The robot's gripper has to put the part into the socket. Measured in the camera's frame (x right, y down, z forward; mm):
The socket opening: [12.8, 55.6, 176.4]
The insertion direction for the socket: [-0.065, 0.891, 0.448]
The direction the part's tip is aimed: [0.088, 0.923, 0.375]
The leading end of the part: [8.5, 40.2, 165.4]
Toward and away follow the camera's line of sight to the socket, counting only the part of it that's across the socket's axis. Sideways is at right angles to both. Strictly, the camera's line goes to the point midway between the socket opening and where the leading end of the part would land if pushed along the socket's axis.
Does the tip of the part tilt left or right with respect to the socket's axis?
Right
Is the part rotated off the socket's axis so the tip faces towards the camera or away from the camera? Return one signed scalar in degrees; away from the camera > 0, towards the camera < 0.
-3
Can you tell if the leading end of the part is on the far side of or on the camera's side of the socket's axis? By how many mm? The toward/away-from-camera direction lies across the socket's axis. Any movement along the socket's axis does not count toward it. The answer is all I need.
4 mm to the camera's side
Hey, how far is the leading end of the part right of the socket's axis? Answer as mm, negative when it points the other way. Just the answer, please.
-5
